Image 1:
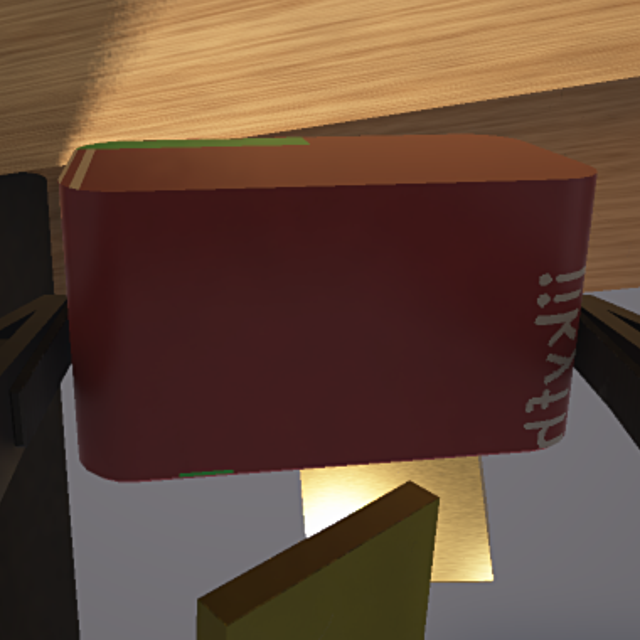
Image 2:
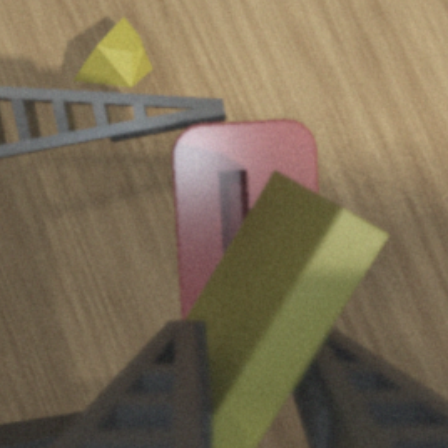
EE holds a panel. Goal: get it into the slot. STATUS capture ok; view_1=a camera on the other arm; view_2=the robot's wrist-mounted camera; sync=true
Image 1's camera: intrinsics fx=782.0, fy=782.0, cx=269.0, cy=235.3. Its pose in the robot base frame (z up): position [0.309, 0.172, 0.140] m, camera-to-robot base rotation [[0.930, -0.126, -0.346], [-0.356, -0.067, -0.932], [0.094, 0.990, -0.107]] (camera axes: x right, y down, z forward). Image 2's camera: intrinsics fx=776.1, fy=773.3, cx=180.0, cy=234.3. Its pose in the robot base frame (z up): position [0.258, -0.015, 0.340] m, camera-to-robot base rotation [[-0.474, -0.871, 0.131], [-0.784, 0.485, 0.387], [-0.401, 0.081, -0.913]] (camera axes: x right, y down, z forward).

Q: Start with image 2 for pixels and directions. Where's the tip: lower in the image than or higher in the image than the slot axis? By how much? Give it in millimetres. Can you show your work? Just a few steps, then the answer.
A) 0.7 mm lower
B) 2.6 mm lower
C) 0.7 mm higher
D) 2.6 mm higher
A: Tip at (232, 268), slot at (237, 265)
Gap along the axis ≈ 21.6 mm
Pushed straight in, it lands at (227, 255)
Its miss has a component of 10.0 px toward the top of the picture
Scale that way ≈ 3.88 px/mm
Offset = 10.0 / 3.88 = 2.6 mm
So: D

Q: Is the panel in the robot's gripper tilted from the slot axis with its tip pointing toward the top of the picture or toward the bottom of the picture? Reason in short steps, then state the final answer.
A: Tip at (232, 268)
50 mm back along its center line: (249, 326)
If it were straight, that would be at (250, 315)
The difference has a component of 11.2 px toward the bottom of the picture
At about 6.01 px/mm, that's 11.2 / 6.01 = 1.9 mm
Its rear end leans asin(1.9 / 50) = 2° that way, so its tip points toward the top of the picture
So: up

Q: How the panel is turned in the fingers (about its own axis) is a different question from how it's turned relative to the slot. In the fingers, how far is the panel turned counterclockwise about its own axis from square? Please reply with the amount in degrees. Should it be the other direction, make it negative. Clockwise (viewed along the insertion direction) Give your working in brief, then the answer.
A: Across its tip, its midline runs from (179, 357) to (287, 176)
Square in the fingers, that would run from (233, 370) to (232, 162)
So it's rolled about 31° clockwise
So: -31

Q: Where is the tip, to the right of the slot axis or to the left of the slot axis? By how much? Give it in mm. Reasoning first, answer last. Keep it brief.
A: Tip at (232, 268), slot at (237, 265)
Gap along the axis ≈ 21.6 mm
Pushed straight in, it lands at (227, 255)
Its miss has a component of 10.4 px left
Scale that way ≈ 3.93 px/mm
Offset = 10.4 / 3.93 = 2.6 mm
So: left, 2.6 mm

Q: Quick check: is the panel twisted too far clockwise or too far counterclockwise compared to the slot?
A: clockwise

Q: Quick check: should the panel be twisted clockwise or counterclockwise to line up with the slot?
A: counterclockwise

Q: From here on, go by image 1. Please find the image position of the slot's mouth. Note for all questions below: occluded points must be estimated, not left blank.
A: (314, 414)

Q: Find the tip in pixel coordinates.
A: (331, 542)

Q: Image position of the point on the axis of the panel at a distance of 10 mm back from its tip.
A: (327, 594)

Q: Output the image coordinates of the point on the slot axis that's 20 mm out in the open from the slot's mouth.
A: (311, 525)

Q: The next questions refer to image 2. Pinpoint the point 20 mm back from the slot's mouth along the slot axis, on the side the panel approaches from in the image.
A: (243, 278)

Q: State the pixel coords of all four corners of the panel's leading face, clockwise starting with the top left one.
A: (274, 169), (300, 184), (192, 364), (166, 350)

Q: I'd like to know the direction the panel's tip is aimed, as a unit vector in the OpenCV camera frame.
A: [0.01, -0.15, 0.99]

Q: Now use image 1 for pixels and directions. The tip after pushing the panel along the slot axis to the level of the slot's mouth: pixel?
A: (334, 421)
